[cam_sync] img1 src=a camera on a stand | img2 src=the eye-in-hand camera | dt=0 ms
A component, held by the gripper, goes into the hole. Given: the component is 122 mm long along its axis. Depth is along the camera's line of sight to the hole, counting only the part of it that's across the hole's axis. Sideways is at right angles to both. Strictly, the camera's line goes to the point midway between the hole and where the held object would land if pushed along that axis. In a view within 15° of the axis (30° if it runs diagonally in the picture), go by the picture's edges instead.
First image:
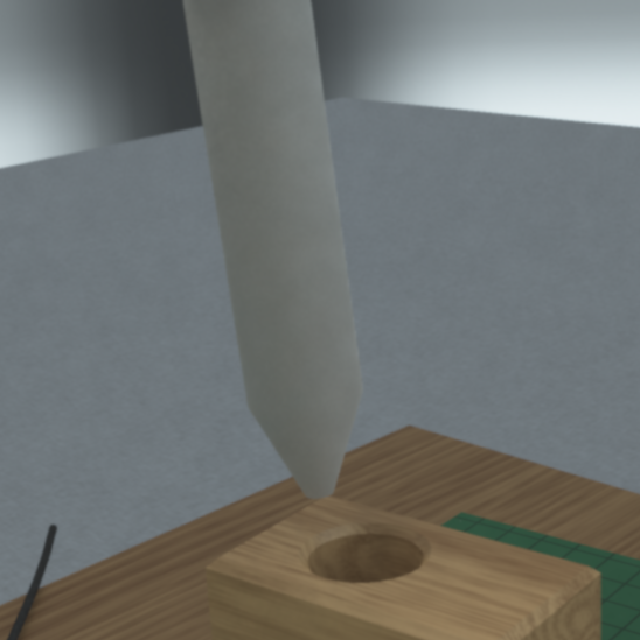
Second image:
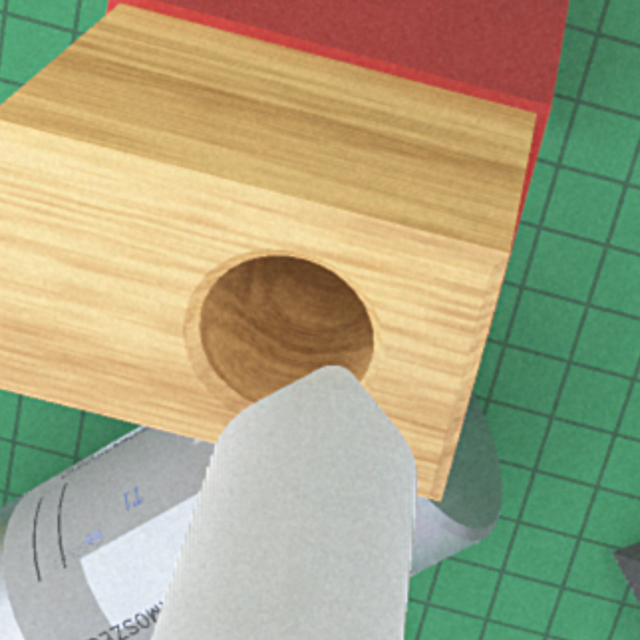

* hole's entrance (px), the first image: (365, 551)
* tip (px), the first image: (319, 493)
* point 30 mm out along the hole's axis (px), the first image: (358, 420)
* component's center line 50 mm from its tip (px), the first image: (285, 265)
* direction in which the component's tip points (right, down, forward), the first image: [0.13, 0.95, 0.28]
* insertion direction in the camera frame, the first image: [0.05, 0.95, 0.31]
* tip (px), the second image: (333, 385)
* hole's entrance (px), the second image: (283, 341)
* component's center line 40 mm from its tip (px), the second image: (293, 577)
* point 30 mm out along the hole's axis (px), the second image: (228, 461)
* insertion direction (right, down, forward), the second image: [0.07, -0.39, 0.92]
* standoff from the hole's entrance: 13 mm
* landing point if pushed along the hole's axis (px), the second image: (351, 339)
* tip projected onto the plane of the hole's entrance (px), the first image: (322, 547)
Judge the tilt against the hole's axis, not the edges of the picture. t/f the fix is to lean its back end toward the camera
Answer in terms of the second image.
false
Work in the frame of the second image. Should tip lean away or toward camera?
toward
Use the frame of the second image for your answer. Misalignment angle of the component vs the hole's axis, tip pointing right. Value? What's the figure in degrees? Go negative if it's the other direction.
-4
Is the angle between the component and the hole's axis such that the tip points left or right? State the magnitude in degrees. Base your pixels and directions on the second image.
left, 4 degrees
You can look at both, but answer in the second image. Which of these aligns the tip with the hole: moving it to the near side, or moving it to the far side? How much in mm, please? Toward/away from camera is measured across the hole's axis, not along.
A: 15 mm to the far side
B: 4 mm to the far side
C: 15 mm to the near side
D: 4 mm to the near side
B
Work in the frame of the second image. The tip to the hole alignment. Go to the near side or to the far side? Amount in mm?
far side, 4 mm
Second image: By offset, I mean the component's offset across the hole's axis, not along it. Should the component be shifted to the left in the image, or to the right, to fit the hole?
It should be shifted to the left.
